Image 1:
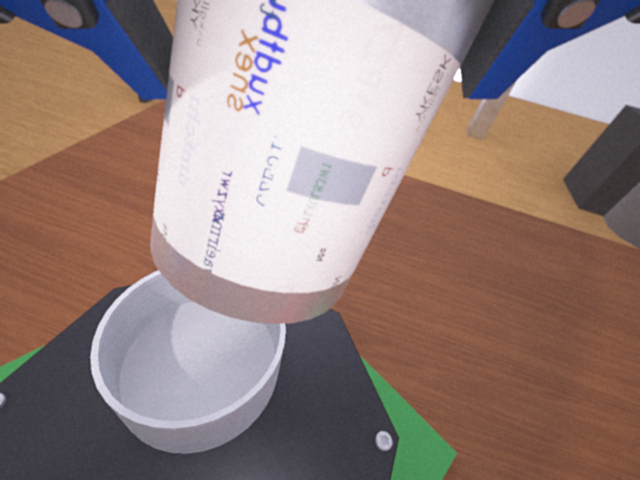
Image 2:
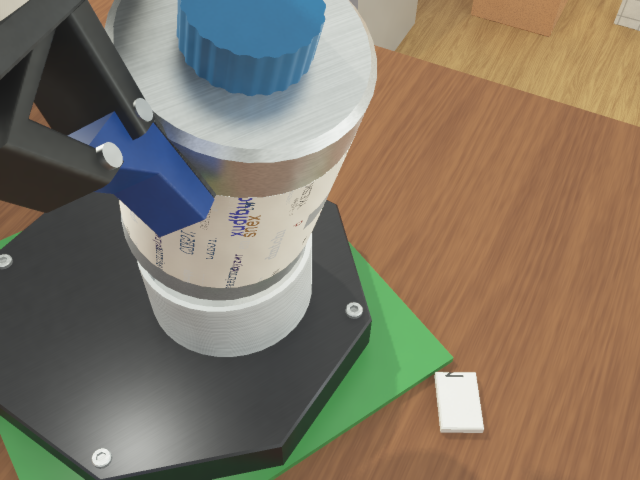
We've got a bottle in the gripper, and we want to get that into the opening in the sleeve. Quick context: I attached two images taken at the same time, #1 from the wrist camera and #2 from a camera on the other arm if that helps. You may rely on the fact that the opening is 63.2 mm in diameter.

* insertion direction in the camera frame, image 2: [-0.01, 0.62, 0.78]

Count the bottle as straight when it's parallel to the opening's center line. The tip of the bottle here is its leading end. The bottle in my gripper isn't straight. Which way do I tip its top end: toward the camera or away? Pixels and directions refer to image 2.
Away from the camera.

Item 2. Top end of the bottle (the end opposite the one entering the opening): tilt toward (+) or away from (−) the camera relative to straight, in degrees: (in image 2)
14.9°
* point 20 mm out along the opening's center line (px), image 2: (218, 202)
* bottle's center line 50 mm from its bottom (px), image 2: (232, 128)

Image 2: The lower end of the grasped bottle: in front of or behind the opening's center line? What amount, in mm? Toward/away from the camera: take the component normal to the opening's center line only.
in front, 21 mm

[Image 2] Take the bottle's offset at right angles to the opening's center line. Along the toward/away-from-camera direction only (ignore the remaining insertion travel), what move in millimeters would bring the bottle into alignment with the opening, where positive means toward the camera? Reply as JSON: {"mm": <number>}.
{"mm": -21}
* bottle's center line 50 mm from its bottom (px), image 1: (306, 95)
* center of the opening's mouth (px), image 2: (224, 237)
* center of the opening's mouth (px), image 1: (196, 328)
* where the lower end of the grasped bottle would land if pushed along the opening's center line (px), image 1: (252, 317)
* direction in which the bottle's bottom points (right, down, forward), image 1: [-0.35, 0.81, 0.47]

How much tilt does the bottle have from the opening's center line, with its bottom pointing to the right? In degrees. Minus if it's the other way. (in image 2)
-8.5

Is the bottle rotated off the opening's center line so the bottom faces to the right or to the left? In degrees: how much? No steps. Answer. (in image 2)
left, 8.5 degrees
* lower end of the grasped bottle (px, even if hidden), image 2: (217, 215)
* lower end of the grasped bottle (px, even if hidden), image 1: (255, 255)
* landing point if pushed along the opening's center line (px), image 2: (228, 281)

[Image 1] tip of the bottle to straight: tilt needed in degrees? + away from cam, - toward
+10.5°

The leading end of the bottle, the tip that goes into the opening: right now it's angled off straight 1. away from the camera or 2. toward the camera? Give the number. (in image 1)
2
